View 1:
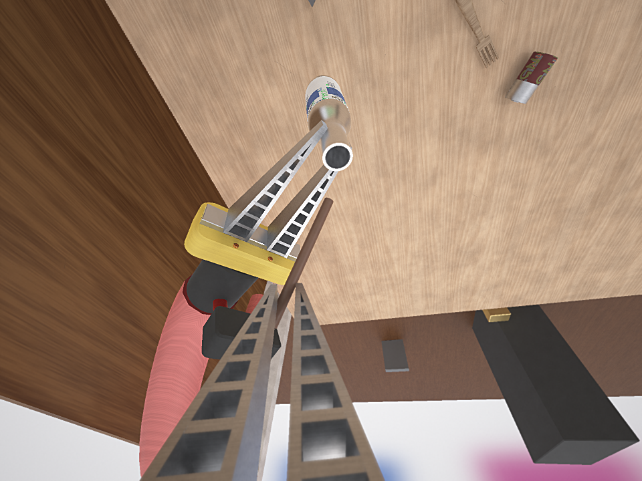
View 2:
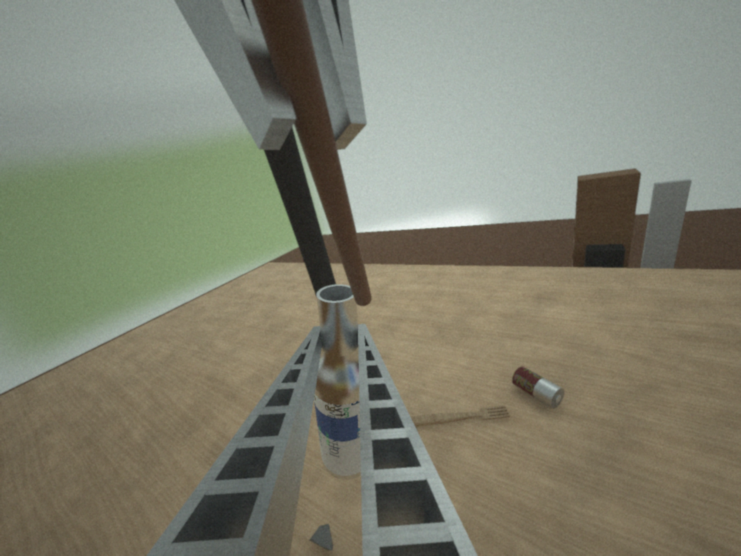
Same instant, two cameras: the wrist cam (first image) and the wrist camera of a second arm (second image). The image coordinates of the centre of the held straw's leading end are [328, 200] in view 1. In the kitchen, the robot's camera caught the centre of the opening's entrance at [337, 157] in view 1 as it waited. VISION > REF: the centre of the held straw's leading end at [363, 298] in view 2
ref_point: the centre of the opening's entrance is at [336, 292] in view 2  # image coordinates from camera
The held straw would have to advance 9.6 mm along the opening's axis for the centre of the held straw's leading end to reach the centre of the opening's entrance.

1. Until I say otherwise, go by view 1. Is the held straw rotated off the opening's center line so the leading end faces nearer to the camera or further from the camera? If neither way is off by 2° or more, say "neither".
nearer

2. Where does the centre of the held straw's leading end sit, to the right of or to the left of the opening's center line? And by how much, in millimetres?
11.2 mm left

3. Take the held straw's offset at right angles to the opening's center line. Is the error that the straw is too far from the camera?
Yes

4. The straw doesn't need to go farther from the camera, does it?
No, it doesn't.
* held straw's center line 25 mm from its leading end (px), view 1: [315, 230]
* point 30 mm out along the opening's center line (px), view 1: [344, 184]
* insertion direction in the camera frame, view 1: [-0.08, -0.74, 0.67]
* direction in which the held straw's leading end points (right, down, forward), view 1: [0.38, -0.87, 0.32]
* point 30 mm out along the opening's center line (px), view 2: [332, 233]
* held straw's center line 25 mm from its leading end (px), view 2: [352, 262]
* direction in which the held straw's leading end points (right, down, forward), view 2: [0.11, 0.53, 0.84]
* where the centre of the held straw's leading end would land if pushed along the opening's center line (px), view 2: [363, 319]
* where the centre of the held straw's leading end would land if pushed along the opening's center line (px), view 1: [327, 192]

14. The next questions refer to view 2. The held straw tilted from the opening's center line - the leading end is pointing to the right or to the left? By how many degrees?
9° right

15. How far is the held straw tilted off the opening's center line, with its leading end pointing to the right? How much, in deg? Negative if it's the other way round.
+9
